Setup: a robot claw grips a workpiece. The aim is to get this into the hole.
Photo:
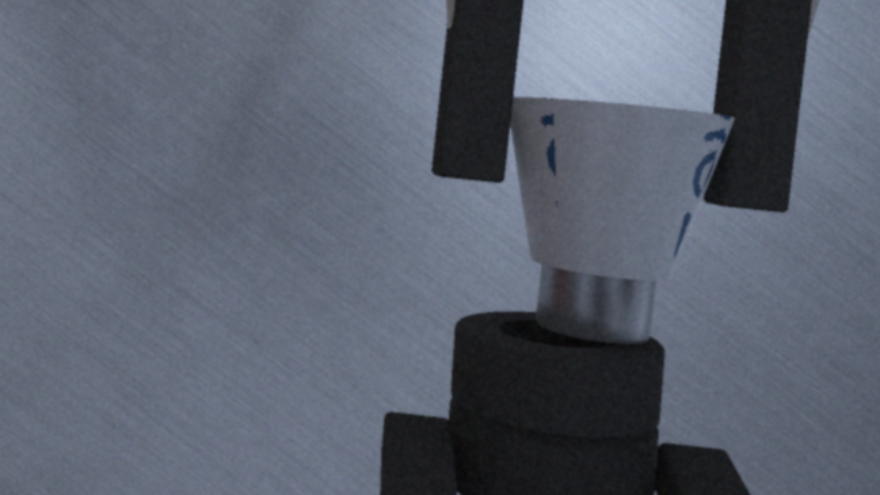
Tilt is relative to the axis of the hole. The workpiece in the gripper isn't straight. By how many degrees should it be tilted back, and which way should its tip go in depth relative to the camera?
2°, tip away from the camera
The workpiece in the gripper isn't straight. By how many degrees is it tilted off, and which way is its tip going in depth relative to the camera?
2°, tip toward the camera
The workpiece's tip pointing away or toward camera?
toward
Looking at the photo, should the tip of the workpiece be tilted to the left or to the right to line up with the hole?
To the right.
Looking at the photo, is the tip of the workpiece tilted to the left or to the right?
To the left.
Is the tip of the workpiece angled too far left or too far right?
Too far left
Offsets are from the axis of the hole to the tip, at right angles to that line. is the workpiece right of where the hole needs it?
yes
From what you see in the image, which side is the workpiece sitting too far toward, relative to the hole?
The right
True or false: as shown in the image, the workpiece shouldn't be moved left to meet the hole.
False
